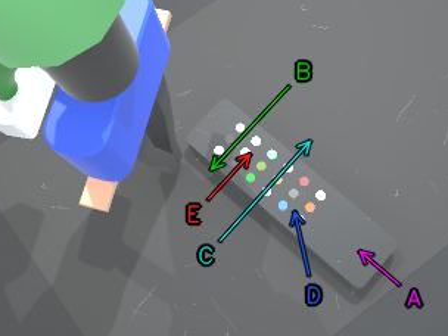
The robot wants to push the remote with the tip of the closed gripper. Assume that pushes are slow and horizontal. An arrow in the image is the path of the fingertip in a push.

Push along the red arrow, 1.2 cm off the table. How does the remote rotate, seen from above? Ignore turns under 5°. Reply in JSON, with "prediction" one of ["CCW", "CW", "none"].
{"prediction": "CW"}
